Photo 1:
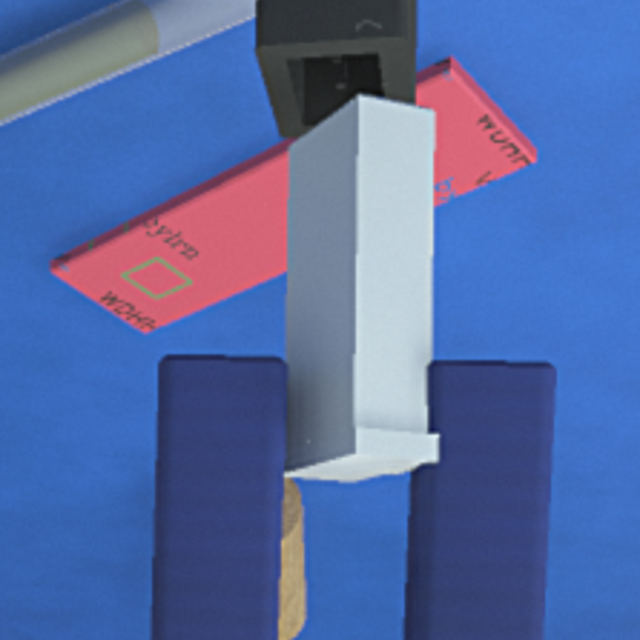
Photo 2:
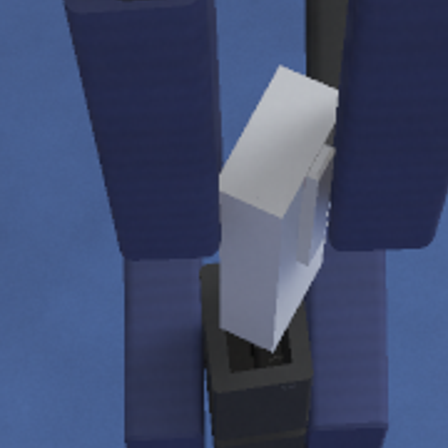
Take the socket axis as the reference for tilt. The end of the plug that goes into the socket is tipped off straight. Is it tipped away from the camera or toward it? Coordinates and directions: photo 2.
away

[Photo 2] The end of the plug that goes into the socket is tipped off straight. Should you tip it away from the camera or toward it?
toward

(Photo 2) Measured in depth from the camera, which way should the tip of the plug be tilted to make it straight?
Toward the camera

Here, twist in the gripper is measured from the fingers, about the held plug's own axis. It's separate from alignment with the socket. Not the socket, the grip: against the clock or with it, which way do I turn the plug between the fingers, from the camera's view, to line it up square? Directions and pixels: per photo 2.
against

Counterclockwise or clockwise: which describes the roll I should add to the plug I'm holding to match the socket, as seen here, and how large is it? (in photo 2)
Counterclockwise, 35°.

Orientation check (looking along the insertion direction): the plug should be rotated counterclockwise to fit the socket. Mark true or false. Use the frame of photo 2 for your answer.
True

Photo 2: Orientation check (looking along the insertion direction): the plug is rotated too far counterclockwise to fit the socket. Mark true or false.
False

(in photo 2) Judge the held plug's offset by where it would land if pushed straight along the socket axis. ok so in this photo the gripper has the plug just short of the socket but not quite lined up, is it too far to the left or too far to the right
too far to the right

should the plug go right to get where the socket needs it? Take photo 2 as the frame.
no

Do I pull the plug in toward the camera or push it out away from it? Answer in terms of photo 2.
Pull it in toward the camera, 0.9 mm.

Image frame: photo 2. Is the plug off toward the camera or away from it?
away
